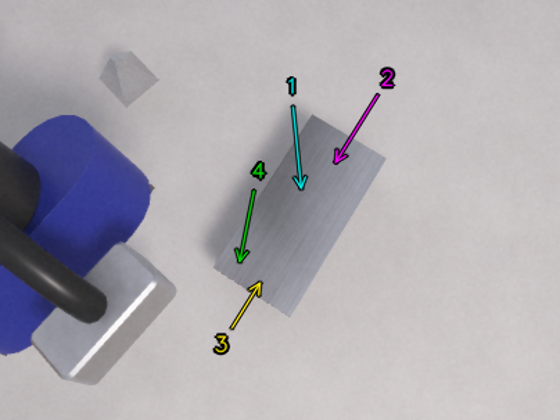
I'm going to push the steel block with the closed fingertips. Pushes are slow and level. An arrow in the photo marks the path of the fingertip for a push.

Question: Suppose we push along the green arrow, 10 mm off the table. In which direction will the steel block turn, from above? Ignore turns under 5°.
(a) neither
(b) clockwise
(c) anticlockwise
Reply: c
